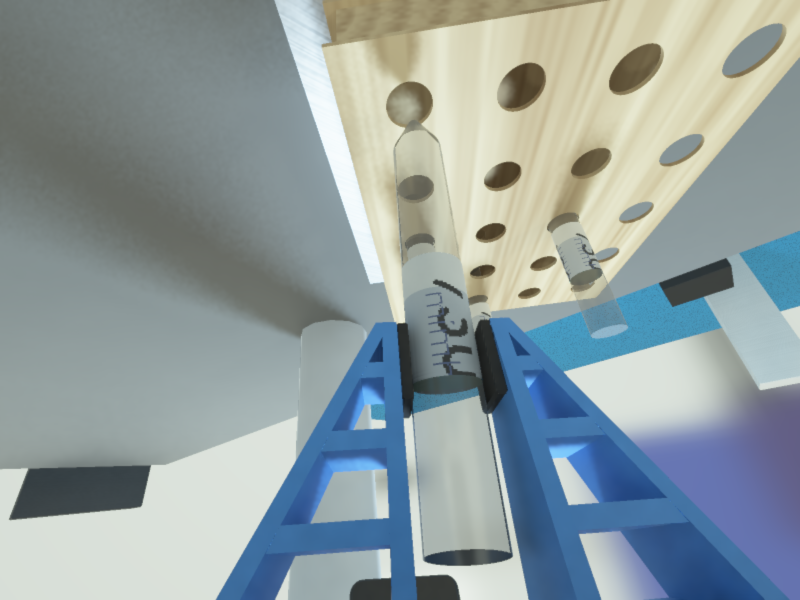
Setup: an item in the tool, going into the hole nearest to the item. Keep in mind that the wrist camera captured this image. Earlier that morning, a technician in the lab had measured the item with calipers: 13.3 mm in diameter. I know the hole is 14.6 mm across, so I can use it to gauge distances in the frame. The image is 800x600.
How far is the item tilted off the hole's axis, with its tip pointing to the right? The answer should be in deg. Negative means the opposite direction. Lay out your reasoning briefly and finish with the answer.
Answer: Tip at [413, 125]
50 mm back along its center line: [431, 266]
If it were straight, that would be at [439, 266]
The difference has a component of 8.6 px to the left
At about 4.54 px/mm, that's 8.6 / 4.54 = 1.9 mm
Its rear end leans asin(1.9 / 50) = 2° that way, so its tip points to the right
Answer: 2

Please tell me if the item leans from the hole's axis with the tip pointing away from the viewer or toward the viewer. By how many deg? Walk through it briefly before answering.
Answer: If it were straight, the item would be seen about 35° from end-on
It's seen about 34° from end-on
Its rear end leans 35 - 34 = 1° toward the viewer, so its tip points away from the viewer
Answer: 1° away

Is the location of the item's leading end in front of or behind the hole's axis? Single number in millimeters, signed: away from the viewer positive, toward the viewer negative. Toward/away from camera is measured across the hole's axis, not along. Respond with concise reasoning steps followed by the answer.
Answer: Tip at [413, 125], hole at [409, 106]
Gap along the axis ≈ 10.0 mm
Pushed straight in, it lands at [409, 104]
Its miss has a component of 1.4 px toward the viewer
Scale that way ≈ 3.15 px/mm
Offset = 1.4 / 3.15 = 0.4 mm
Answer: -0.4
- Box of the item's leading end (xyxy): [408, 119, 419, 130]
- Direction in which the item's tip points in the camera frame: [-0.06, -0.87, 0.48]
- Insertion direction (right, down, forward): [-0.10, -0.87, 0.48]
